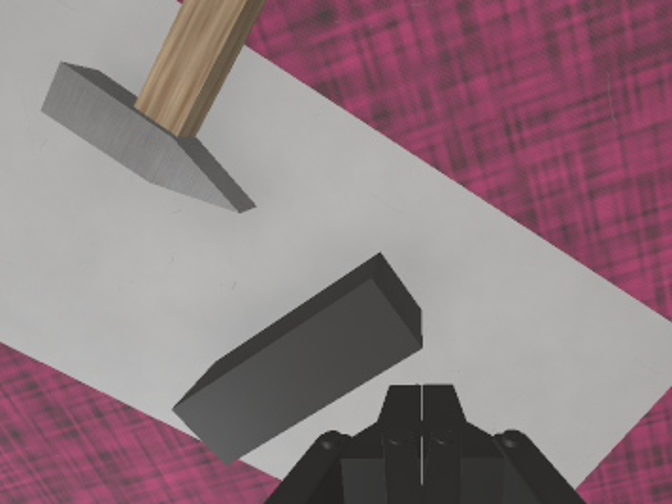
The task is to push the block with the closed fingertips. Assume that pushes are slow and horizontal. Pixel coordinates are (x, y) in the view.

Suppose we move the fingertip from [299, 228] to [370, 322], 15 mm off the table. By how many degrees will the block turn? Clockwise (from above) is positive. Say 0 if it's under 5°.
31
